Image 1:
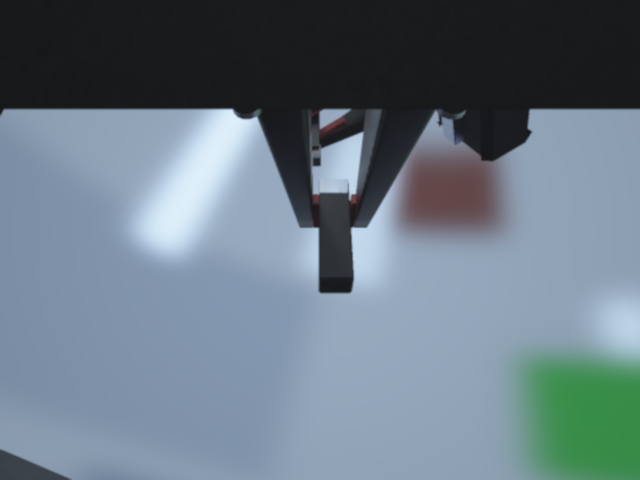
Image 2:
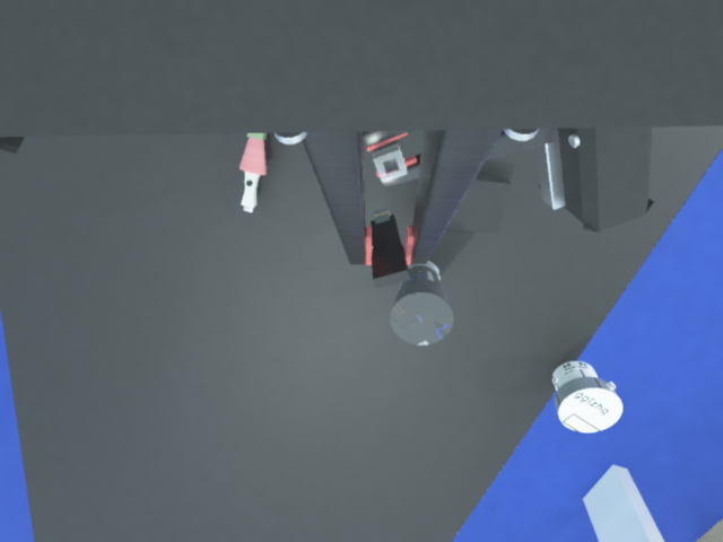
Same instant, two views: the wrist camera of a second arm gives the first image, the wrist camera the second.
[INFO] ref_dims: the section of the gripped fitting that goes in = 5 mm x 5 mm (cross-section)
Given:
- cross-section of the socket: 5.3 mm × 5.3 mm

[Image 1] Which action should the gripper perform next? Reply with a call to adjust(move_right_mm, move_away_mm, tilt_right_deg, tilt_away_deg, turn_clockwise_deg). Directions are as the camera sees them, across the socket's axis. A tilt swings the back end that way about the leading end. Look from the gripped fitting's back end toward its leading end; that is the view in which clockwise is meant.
adjust(7.0, -7.0, 0, 0, -2)
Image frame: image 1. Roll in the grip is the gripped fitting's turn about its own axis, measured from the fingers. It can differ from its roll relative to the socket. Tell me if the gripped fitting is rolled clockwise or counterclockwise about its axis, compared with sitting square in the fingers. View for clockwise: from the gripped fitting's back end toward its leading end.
Counterclockwise
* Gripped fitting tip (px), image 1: (314, 162)
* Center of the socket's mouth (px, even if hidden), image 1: (333, 188)
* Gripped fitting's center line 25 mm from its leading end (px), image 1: (315, 121)
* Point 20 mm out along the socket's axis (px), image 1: (332, 149)
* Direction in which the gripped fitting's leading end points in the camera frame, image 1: [0.00, 0.83, -0.56]
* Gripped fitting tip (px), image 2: (382, 214)
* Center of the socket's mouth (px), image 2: (390, 166)
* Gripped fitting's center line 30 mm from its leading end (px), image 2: (389, 266)
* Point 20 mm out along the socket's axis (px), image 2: (395, 191)
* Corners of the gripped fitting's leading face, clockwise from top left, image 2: (373, 210), (387, 206), (391, 218), (378, 222)
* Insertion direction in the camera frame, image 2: [-0.03, -0.61, 0.79]
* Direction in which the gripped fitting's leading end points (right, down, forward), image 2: [-0.03, -0.61, 0.79]
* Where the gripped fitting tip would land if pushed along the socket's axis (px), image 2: (379, 187)
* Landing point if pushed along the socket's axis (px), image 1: (314, 201)
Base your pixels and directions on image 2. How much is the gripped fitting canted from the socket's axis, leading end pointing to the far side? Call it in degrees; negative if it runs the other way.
0
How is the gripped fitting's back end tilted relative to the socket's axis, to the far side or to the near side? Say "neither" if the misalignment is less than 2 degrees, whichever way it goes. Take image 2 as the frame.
neither
